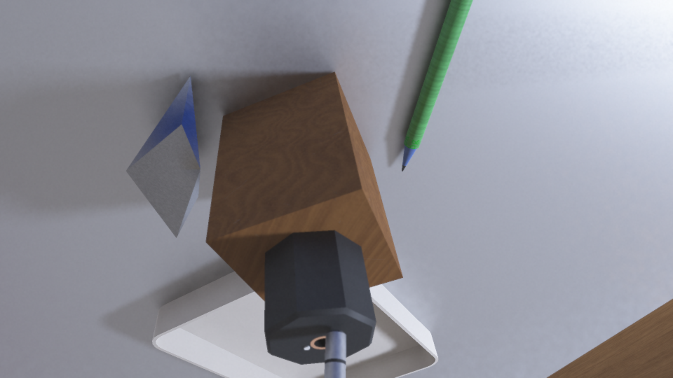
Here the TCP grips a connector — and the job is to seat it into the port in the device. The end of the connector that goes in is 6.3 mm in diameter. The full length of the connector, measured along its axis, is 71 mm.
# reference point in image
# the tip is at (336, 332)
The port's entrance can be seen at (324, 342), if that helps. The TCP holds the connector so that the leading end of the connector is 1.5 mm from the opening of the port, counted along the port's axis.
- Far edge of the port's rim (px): (324, 347)
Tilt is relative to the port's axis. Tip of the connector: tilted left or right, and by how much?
Right by 8.3°
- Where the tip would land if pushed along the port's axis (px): (335, 327)
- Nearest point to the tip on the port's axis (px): (324, 347)
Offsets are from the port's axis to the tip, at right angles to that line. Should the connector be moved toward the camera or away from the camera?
away from the camera
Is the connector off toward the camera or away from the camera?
toward the camera
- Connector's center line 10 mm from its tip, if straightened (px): (339, 363)
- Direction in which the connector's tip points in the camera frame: [0.03, -0.77, 0.64]
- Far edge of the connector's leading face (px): (336, 334)
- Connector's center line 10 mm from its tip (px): (335, 365)
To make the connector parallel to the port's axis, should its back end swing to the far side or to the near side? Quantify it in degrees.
5.7° to the near side
